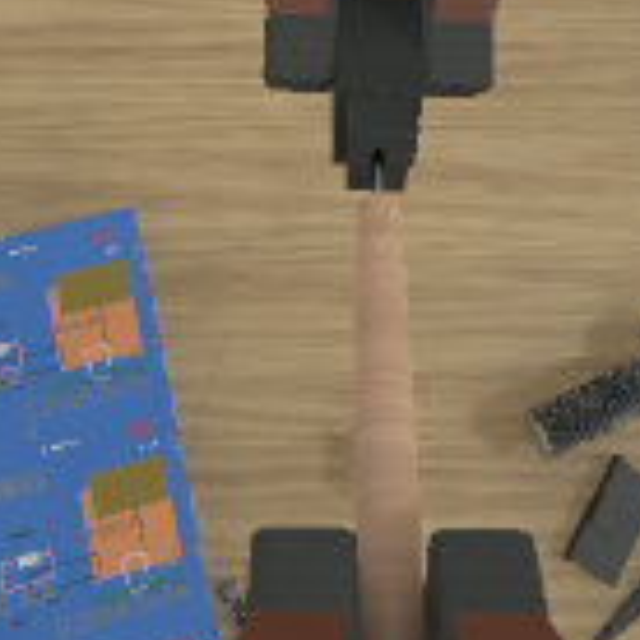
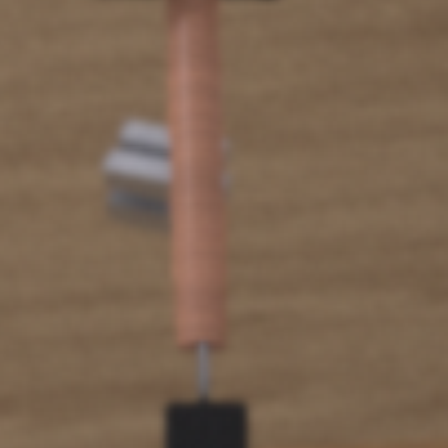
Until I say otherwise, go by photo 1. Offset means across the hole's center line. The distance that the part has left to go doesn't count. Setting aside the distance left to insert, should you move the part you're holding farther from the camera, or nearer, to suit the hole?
Nearer

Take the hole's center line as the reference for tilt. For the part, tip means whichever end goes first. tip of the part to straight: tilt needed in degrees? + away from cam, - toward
+6°

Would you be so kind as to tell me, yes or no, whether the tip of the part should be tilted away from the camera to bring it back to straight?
Yes
